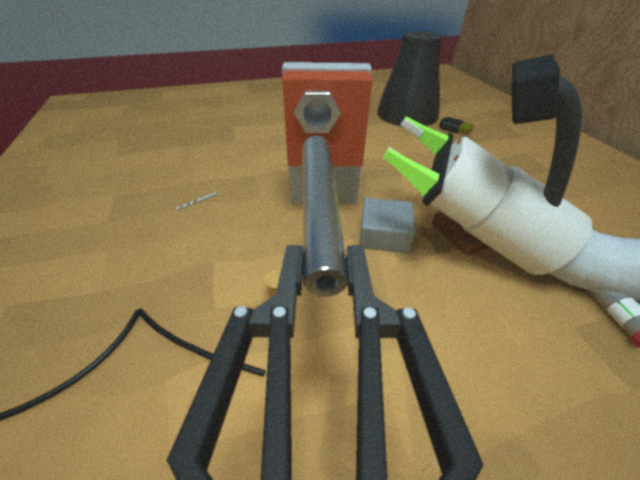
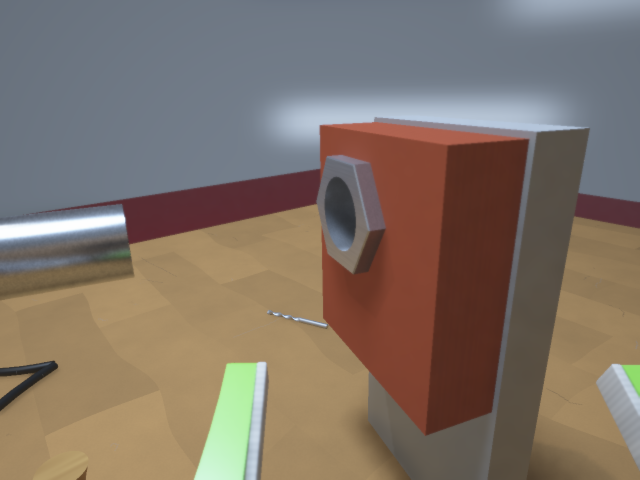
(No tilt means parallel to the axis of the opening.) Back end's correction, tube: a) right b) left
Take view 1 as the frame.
b
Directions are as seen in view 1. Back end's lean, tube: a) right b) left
a
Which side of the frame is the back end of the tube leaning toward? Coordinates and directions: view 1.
Right
